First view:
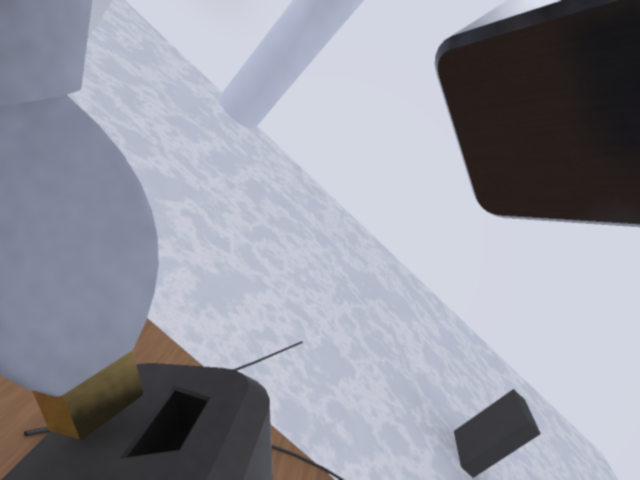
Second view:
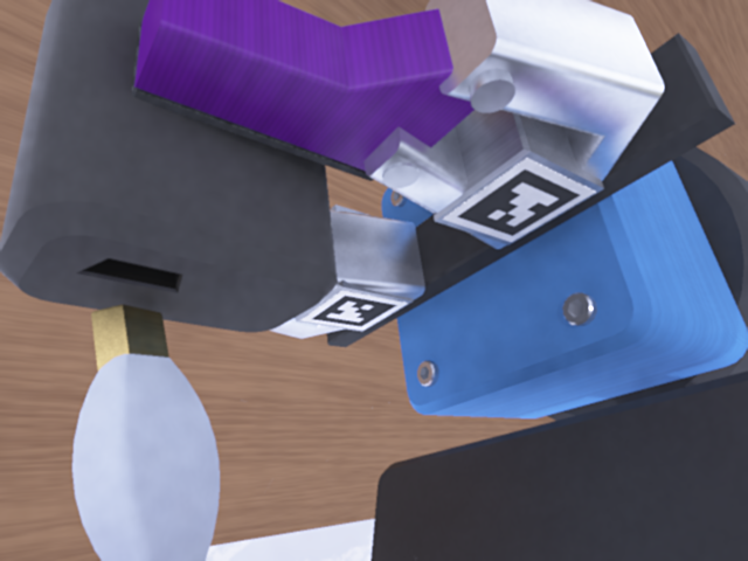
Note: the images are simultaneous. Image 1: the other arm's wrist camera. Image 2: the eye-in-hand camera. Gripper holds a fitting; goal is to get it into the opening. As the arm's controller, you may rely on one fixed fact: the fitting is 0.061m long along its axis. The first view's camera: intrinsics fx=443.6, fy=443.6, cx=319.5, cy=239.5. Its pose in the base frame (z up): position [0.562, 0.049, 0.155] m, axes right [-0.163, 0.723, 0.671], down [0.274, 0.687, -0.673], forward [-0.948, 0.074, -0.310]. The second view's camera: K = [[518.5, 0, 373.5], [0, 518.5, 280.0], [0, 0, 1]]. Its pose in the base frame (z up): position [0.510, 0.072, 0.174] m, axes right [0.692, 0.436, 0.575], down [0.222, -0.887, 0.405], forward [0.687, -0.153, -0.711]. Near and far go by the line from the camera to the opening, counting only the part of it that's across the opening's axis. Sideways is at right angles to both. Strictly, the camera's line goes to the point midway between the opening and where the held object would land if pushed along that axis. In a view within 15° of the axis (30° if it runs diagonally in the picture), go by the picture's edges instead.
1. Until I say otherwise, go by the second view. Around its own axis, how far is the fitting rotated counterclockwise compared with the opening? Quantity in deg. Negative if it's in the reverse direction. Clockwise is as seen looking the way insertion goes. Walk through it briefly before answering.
Across its leading end, its midline runs from (120, 316) to (143, 308)
Matched to the opening, that would run from (126, 317) to (137, 307)
So it's rolled about 28° clockwise
Answer: -28
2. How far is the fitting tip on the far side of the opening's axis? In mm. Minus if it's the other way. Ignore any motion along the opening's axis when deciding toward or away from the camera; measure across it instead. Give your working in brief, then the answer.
The second view: leading end at (131, 312), opening at (138, 275)
The first view: leading end at (104, 409), opening at (173, 419)
Let g be the gap along the axis, d the offset away from the second view's camera, and s the offset to the right in the second view
s ≈ -0.4 mm
In the second view it looks 4.2 mm out along the axis: 0.9 g + 0.44 d = 4.2
In the first view it looks -5.7 mm across the axis (right is positive): -0.99 d - 0.16 s = -5.7
Solving: g = 1.8 mm, d = 5.8 mm
Answer: 5.8
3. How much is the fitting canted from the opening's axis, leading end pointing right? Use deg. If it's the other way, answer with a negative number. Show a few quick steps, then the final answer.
Leading end at (131, 312)
20 mm back along its center line: (158, 501)
If it were straight, that would be at (116, 508)
The difference has a component of 42.2 px right
At about 11.35 px/mm, that's 42.2 / 11.35 = 3.7 mm
Its rear end leans asin(3.7 / 20) = 11° that way, so its leading end points left
Answer: -11
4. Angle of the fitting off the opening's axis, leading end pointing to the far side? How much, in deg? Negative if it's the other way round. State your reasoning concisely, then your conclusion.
If it were straight, the fitting would be seen about 68° from end-on
It's seen about 72° from end-on
Its rear end leans 72 - 68 = 4° to the far side, so its leading end points to the near side
Answer: -4
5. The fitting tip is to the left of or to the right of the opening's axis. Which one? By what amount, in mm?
Left, 0.4 mm
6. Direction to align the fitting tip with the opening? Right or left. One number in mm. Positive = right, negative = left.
0.4
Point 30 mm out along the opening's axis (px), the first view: (135, 82)
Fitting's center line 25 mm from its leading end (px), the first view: (12, 136)
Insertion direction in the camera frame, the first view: [0.00, 0.96, 0.28]
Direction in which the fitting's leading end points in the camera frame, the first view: [0.02, 0.89, 0.46]
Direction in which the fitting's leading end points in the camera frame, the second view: [-0.27, -0.92, 0.28]
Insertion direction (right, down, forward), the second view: [-0.12, -0.90, 0.42]
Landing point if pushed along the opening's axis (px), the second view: (132, 297)
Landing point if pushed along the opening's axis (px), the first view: (107, 425)
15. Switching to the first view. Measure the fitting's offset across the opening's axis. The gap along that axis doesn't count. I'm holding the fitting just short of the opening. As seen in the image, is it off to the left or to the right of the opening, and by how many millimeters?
To the left, 5.6 mm
